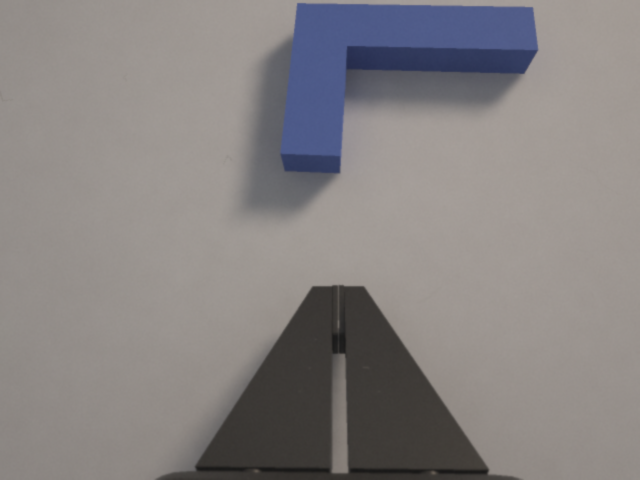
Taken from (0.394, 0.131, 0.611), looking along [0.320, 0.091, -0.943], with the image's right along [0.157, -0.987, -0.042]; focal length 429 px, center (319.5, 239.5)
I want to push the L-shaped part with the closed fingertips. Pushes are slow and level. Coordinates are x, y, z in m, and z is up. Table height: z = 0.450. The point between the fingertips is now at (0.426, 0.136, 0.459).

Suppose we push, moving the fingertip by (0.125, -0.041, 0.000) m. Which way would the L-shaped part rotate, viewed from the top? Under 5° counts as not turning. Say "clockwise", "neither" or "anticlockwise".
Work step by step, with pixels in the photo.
The push goes from (338, 294) to (469, 32).
In the photo, it goes mostly up.
The center of mass is at (379, 61).
The push's line passes right of the center of mass.
Pushing up, right of the center of mass, turns it counterclockwise.
Answer: anticlockwise
